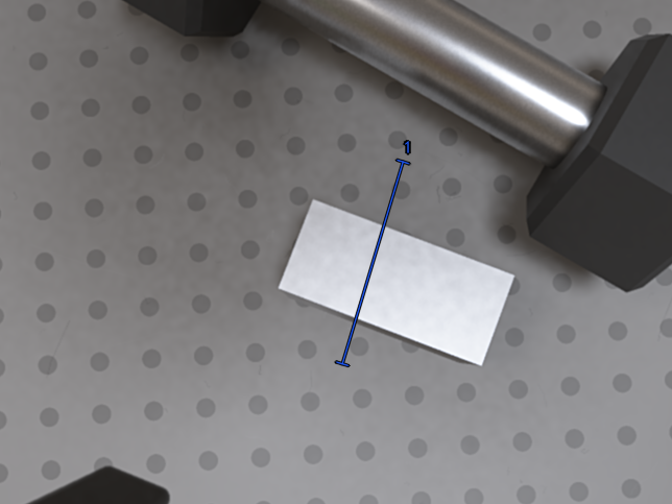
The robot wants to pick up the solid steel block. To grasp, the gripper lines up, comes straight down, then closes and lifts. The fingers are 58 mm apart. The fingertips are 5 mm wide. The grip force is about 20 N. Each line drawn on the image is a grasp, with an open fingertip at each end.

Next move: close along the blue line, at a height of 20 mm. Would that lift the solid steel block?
Yes
